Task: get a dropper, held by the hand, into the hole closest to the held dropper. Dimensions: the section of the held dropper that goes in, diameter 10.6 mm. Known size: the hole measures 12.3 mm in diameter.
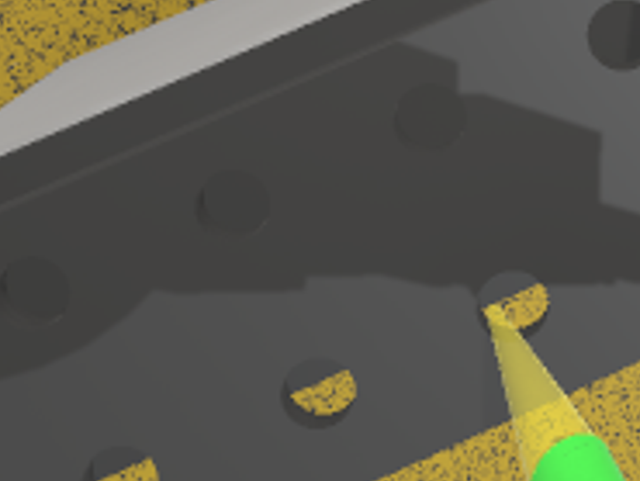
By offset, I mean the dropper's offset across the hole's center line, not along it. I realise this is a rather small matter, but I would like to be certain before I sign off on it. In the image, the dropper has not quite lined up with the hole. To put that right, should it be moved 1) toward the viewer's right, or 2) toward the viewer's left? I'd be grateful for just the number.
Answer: 1
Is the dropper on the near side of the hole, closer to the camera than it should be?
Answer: Yes
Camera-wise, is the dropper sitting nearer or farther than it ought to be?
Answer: nearer
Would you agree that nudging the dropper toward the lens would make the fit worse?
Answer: Yes
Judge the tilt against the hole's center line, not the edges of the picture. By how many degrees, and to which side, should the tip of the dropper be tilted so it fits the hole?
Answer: 22° to the right
